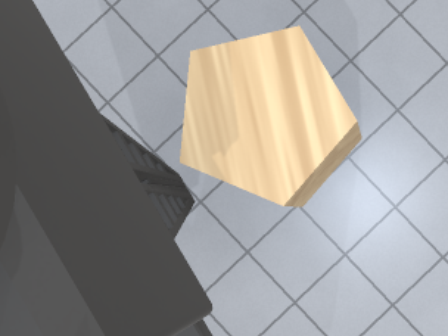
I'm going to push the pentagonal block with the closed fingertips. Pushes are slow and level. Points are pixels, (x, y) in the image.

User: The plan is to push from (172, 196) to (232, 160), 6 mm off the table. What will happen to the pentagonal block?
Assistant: It slides along with almost no turn.
